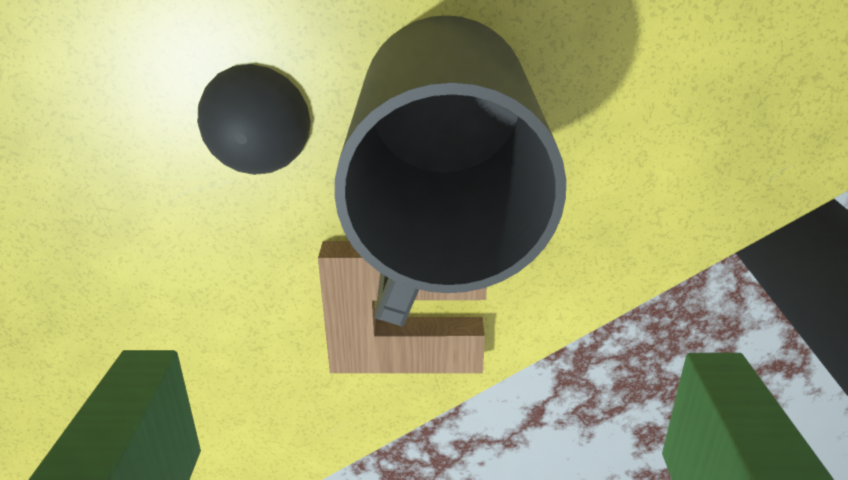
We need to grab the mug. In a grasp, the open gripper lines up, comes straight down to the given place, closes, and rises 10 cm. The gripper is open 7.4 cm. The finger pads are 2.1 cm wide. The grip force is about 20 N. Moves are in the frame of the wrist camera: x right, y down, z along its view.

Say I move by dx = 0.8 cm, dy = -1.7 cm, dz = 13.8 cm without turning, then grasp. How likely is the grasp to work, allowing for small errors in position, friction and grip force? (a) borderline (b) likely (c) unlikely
a
